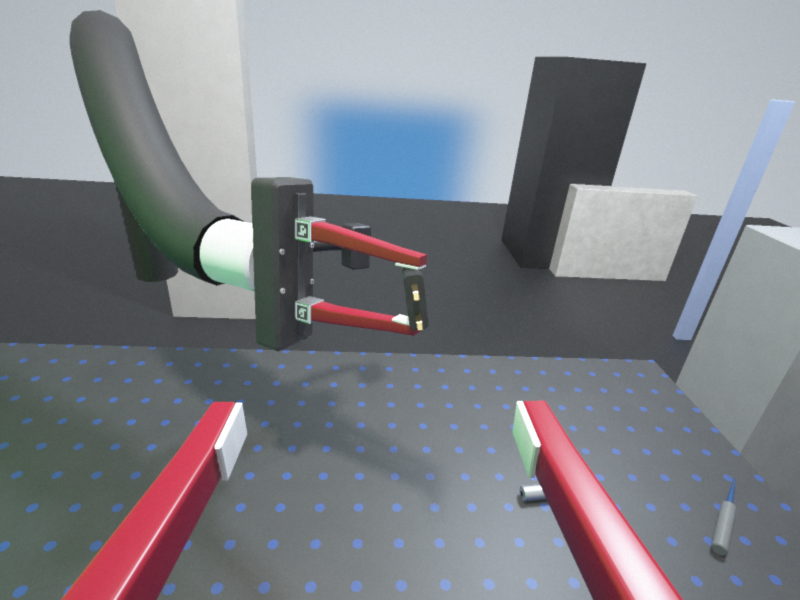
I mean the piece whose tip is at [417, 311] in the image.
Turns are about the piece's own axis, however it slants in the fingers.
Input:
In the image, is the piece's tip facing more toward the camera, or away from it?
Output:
Toward
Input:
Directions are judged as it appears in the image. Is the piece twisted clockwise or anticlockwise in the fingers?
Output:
Anticlockwise
